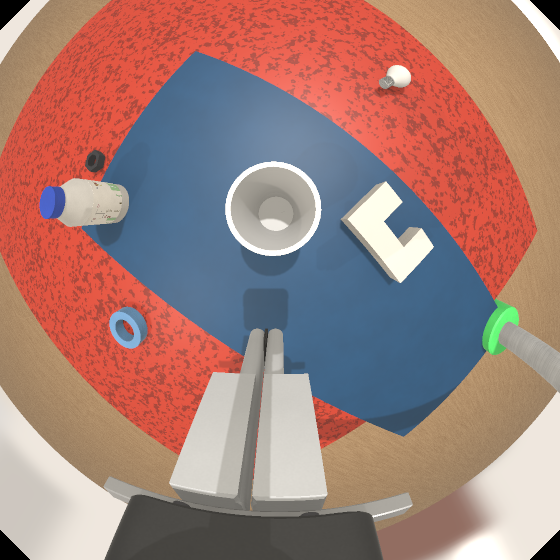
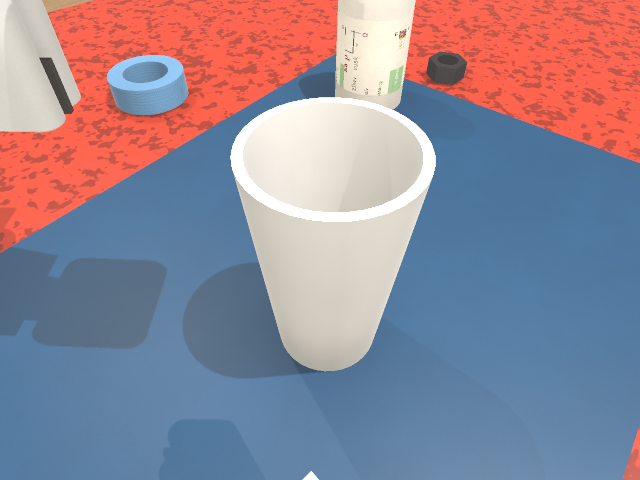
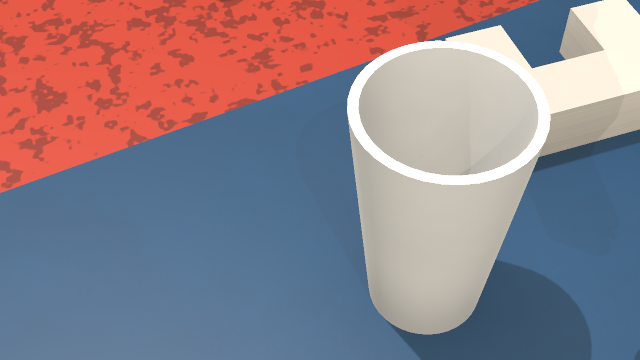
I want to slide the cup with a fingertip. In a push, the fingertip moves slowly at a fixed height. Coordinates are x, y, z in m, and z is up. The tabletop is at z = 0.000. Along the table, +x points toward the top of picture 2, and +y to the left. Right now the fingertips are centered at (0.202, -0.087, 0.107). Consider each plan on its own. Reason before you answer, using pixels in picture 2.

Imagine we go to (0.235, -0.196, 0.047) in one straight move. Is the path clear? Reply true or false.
Path of the gripper's tip: (33, 111) to (373, 192)
Height above the table: 0.107 m to 0.047 m
After 0.059 m, a finger hits the cup at (247, 125).
Answer: false

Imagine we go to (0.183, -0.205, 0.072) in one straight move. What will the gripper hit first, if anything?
Path of the gripper's tip: (33, 111) to (420, 239)
Height above the table: 0.107 m to 0.072 m
After 0.051 m, a finger hits the cup at (231, 157).
Answer: The cup
